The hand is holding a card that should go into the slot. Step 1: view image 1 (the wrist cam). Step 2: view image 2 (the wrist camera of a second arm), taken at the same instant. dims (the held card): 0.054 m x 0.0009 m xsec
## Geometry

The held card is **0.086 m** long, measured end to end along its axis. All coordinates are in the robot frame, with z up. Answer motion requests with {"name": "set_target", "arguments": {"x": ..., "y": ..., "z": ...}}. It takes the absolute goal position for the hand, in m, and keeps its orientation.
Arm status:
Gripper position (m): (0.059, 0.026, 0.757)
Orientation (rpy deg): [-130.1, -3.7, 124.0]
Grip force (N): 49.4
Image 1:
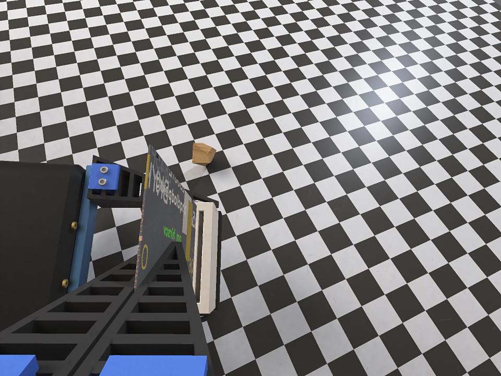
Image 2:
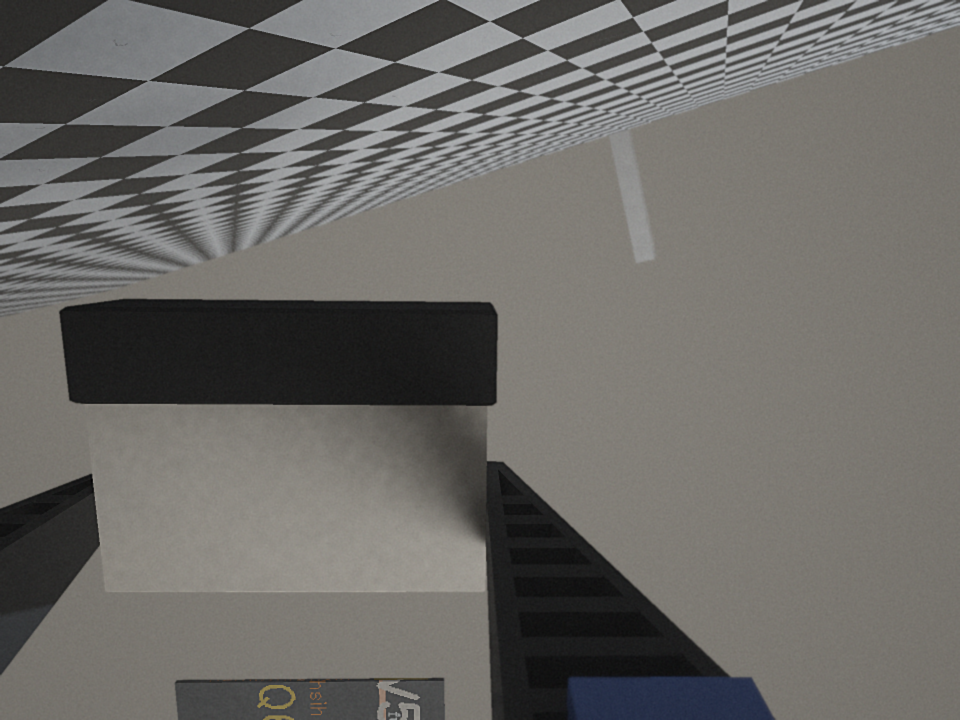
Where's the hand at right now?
(0.059, 0.026, 0.757)
